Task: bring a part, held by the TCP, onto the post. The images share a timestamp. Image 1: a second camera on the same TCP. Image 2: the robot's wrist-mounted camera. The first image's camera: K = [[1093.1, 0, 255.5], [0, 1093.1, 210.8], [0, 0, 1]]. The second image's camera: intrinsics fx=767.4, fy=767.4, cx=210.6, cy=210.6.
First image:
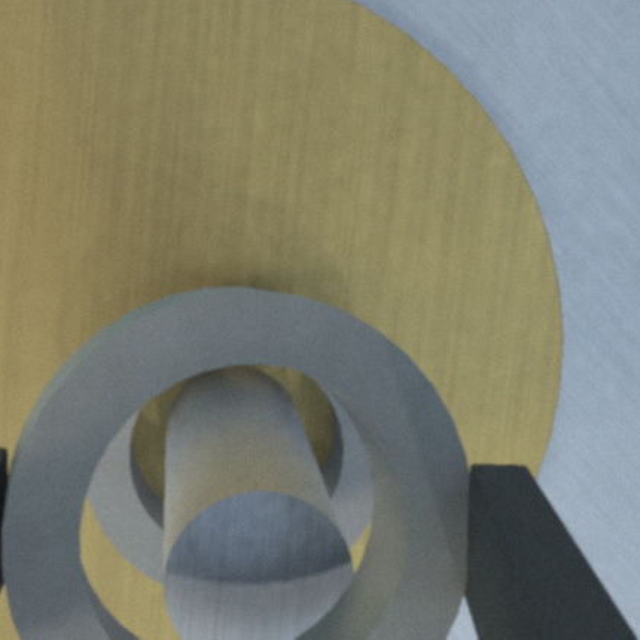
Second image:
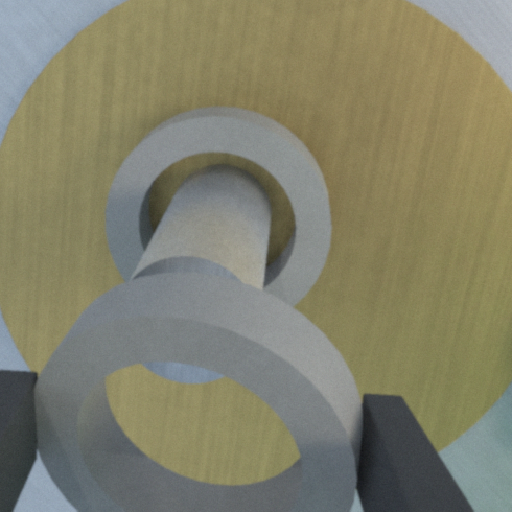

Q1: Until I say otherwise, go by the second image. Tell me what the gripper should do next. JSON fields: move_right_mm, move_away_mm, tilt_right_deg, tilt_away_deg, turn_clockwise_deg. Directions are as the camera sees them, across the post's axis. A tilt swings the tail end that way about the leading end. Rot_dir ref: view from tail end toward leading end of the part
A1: {"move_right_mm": -5.8, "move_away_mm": -10.2, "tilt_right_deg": 6, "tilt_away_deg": -10, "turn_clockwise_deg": 0}
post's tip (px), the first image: (259, 583)
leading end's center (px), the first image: (228, 506)
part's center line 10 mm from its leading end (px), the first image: (247, 529)
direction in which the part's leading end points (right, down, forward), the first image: [-0.21, 0.03, 0.98]
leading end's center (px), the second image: (206, 404)
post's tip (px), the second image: (187, 321)
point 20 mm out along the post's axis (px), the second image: (166, 391)
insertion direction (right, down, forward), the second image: [0.11, -0.31, 0.94]
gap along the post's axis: 4.9 mm
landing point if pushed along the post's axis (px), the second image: (209, 387)
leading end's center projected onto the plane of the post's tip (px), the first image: (225, 489)
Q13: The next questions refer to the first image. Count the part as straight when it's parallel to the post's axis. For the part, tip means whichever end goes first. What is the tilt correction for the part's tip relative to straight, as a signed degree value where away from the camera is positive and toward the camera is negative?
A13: -8°
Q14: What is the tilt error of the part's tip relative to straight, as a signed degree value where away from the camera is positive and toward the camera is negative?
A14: +8°
